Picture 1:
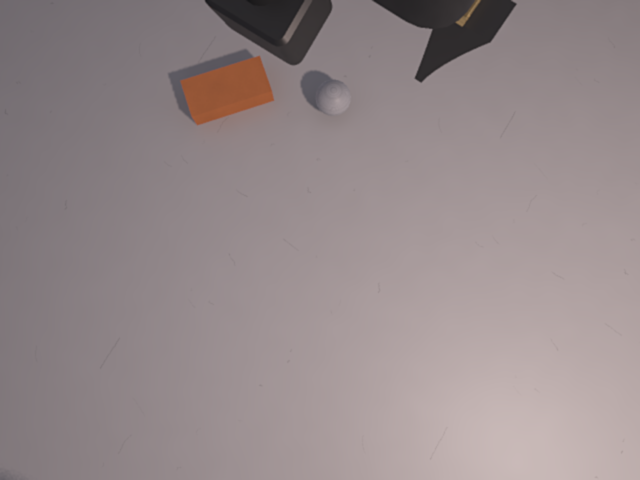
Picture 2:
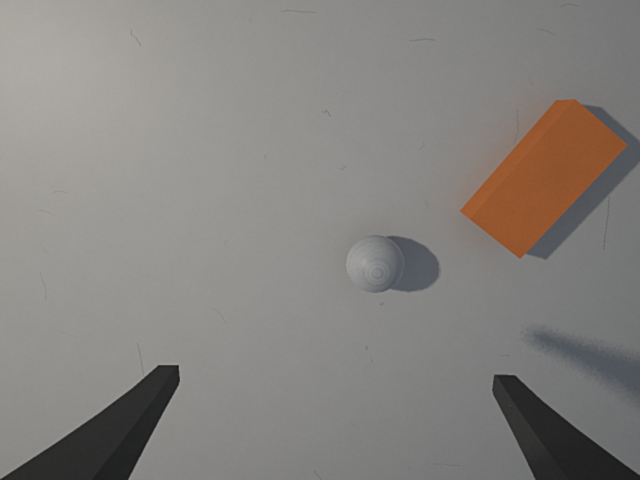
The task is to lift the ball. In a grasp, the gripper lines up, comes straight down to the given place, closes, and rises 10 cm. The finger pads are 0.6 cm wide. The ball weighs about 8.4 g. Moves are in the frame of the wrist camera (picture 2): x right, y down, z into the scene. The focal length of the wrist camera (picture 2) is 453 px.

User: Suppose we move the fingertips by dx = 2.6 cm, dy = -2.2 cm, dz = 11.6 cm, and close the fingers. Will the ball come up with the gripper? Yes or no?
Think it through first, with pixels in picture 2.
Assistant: Open fingertips: [298, 265] and [456, 268]
Their height above the table: 1.7 cm
Way in: clear.
The fingers overlap it by 1.3 cm from their tips.
Width at the pads: 2.9 cm
Once gripped, the pads press on it about 10° from head-on.
Weight: about 8.4 g
Center of mass: [375, 263], 0.1 cm horizontally from the middle of where it's gripped
The pads can hold that.
Answer: Yes

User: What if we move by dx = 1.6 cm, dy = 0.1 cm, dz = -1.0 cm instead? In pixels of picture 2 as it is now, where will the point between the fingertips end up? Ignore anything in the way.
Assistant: [402, 393]

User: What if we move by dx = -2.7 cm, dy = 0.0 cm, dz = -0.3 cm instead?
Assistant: [228, 380]

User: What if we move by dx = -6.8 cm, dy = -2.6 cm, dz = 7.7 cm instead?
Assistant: [170, 262]

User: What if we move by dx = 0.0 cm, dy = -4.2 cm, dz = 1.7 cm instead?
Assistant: [332, 220]

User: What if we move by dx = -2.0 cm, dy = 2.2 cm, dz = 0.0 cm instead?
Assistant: [257, 463]

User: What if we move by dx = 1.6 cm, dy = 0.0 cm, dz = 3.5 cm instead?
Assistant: [378, 345]
